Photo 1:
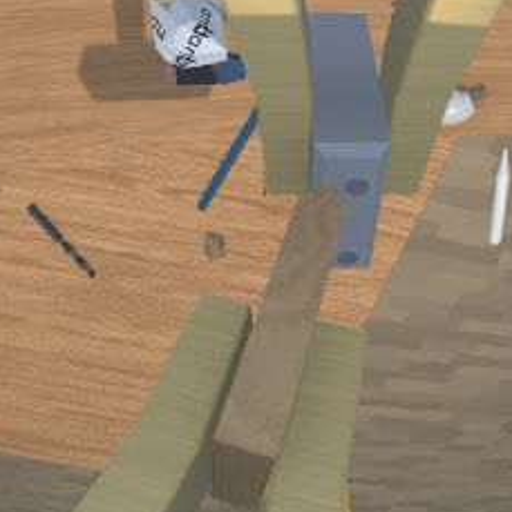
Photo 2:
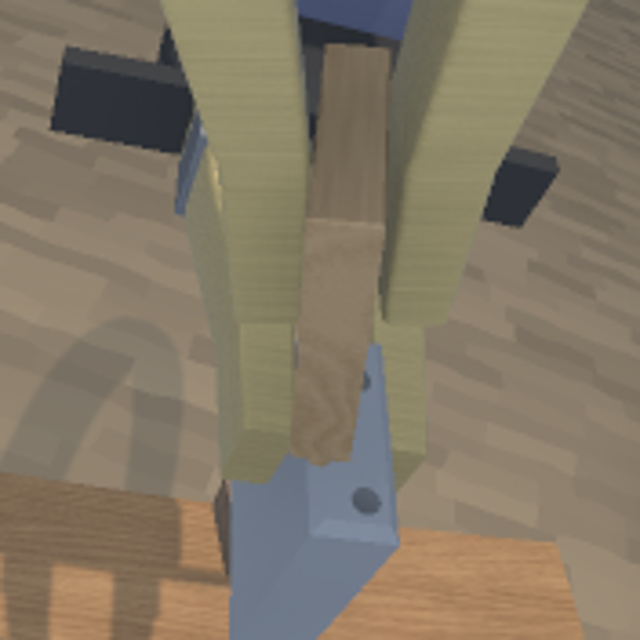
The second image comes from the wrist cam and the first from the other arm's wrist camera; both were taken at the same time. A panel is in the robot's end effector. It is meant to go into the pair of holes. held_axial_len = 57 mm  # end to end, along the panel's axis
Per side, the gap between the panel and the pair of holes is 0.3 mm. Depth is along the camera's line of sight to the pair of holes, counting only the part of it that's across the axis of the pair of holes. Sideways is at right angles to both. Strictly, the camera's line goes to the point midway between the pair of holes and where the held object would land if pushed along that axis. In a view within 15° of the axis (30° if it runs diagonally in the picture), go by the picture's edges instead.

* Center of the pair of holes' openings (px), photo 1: (351, 225)
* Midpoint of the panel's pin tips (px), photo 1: (318, 227)
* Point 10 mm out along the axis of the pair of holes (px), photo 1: (354, 261)
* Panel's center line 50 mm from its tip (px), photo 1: (249, 444)
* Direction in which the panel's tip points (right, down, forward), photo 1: [0.26, -0.70, 0.66]
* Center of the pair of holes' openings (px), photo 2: (361, 437)
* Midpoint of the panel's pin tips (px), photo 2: (325, 394)
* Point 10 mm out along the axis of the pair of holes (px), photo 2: (383, 405)
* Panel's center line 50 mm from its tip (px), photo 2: (349, 166)
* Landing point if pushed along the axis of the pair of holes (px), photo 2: (317, 408)
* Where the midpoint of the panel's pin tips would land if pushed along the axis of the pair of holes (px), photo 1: (317, 211)

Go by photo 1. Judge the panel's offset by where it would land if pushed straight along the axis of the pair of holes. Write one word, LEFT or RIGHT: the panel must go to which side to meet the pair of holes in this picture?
RIGHT

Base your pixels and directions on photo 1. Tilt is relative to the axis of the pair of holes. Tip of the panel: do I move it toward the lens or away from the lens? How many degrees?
Toward the lens, 2°

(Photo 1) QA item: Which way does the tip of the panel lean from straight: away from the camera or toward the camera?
The tip leans 2° away from the camera.

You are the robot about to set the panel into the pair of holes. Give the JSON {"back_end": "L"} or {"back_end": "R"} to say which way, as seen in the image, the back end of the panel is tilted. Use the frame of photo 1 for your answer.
{"back_end": "L"}

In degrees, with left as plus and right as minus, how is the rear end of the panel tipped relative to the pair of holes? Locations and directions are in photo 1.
+15°

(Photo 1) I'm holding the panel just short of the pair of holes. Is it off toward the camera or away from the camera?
It's off toward the camera.

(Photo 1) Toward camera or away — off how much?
5.4 mm toward the camera.

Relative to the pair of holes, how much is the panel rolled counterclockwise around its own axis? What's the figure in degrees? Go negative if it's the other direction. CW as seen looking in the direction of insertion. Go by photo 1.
-7

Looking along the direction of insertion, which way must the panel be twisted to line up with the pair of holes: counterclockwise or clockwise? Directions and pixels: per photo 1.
counterclockwise

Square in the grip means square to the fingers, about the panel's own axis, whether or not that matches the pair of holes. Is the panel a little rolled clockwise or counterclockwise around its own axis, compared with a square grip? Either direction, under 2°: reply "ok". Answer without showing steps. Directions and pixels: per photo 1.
Clockwise
